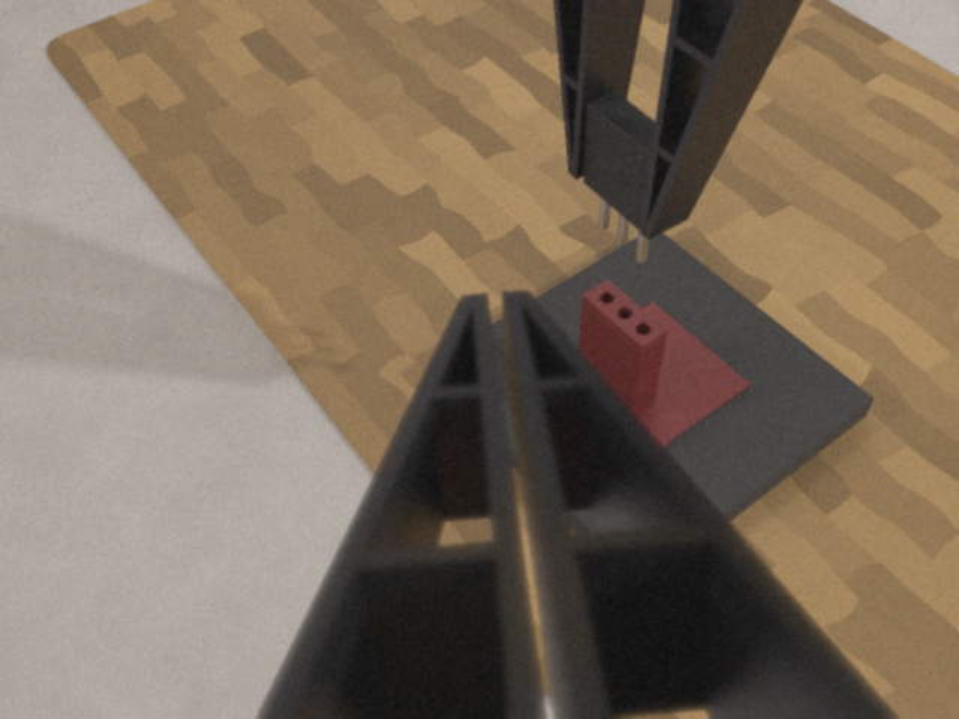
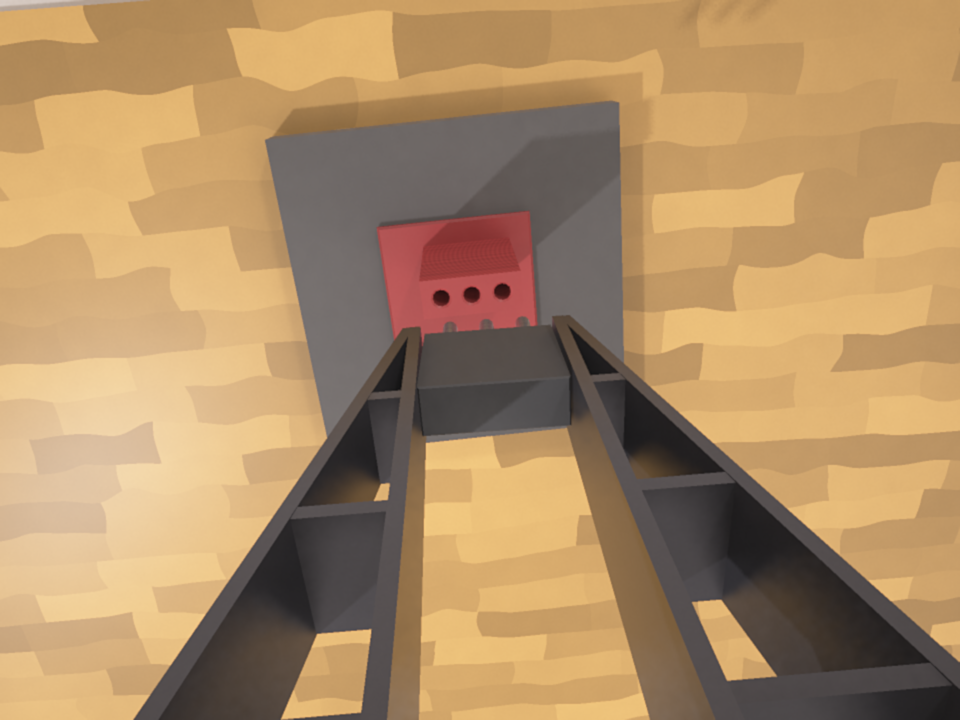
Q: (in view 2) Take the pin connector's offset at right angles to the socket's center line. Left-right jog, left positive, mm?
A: 2.5 mm
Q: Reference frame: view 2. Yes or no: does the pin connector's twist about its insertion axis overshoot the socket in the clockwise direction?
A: Yes
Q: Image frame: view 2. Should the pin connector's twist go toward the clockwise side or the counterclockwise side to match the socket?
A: counterclockwise
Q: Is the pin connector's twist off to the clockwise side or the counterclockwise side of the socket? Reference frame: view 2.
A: clockwise
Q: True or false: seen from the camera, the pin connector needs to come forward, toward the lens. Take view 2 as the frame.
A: False
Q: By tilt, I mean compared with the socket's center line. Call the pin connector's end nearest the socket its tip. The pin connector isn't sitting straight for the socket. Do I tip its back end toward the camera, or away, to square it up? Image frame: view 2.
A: Away
